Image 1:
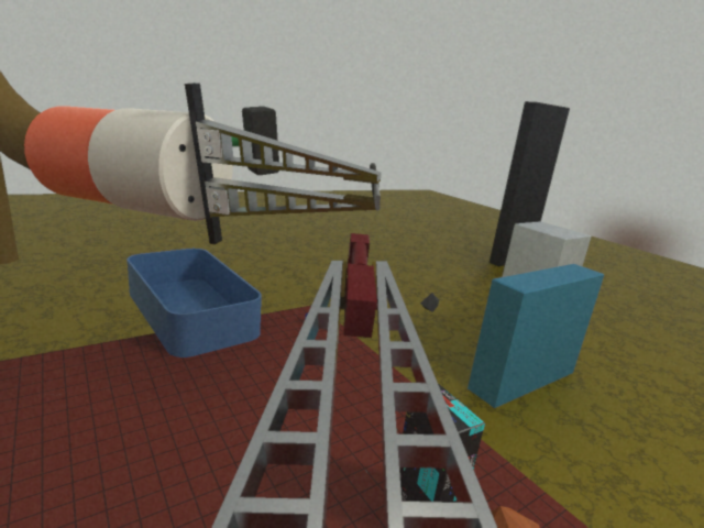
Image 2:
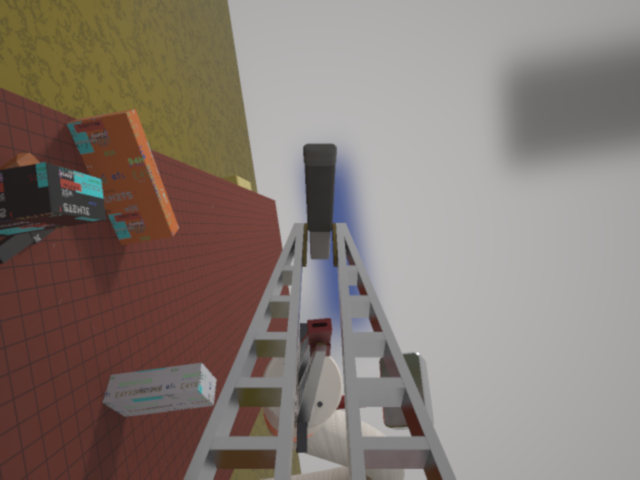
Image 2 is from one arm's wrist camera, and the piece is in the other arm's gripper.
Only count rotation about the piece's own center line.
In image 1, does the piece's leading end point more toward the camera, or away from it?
away
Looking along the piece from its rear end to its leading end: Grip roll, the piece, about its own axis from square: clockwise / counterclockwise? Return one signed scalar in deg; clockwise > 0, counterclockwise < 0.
5
